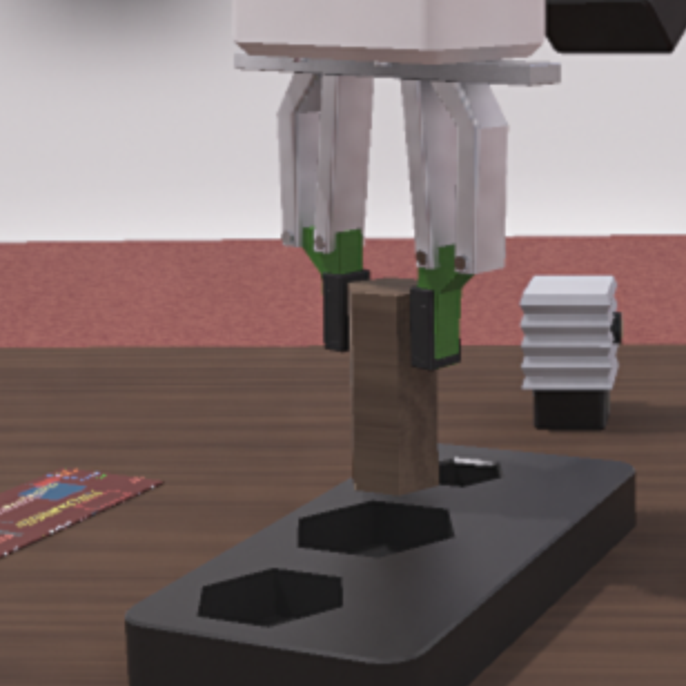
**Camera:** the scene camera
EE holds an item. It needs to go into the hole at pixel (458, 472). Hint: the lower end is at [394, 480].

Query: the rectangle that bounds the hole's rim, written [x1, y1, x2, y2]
[416, 459, 501, 485]

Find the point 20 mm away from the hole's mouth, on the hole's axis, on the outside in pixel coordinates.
[456, 412]

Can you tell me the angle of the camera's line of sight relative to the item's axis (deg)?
72°

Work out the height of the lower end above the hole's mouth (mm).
5 mm

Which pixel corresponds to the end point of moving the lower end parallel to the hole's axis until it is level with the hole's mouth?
[395, 497]

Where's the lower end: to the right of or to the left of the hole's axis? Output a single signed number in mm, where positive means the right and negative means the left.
-20

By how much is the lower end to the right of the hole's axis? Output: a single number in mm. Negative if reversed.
-20

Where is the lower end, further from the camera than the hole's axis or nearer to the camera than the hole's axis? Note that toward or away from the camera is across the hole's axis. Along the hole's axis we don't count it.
nearer

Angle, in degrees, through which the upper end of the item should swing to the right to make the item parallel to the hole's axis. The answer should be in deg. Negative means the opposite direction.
-1
